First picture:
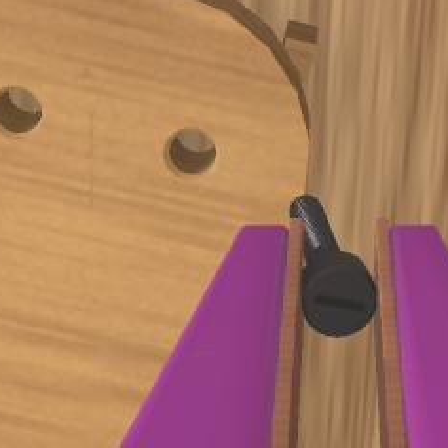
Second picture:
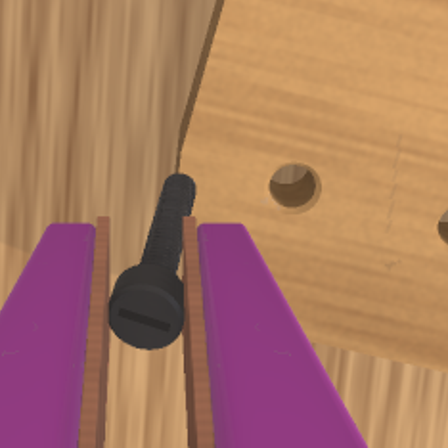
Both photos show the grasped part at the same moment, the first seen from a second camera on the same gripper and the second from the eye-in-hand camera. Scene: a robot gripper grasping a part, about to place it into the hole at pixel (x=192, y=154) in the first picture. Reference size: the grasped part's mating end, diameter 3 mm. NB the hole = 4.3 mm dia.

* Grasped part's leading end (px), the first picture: [305, 210]
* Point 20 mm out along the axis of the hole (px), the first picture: [161, 260]
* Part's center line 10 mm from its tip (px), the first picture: [322, 254]
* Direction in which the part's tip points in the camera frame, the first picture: [-0.16, -0.17, 0.97]
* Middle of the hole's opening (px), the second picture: [292, 188]
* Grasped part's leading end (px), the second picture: [180, 187]
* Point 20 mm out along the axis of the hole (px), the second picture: [323, 302]
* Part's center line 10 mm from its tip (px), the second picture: [162, 250]
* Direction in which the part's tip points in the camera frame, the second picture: [0.16, -0.35, 0.92]
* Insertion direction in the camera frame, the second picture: [0.00, -0.27, 0.96]
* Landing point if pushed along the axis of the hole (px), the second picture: [178, 160]
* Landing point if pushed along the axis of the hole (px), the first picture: [306, 182]
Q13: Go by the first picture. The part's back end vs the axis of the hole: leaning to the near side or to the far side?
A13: Near side
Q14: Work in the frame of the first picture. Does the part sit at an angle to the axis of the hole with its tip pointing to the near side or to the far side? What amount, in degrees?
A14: 7° to the far side
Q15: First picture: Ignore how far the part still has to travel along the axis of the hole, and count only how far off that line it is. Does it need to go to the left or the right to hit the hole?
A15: left
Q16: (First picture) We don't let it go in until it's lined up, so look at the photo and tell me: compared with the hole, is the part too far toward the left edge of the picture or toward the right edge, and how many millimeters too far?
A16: Toward the right edge, 10.9 mm
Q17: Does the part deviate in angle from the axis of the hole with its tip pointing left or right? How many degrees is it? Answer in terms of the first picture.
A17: 8° left
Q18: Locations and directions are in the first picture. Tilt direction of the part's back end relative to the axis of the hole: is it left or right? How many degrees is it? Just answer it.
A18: 8° right
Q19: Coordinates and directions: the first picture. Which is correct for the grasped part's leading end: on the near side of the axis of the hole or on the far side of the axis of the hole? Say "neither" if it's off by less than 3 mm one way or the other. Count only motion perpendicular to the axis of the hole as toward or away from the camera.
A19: neither
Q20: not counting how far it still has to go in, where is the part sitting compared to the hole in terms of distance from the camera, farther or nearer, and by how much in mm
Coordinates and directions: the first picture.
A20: farther, 0.9 mm
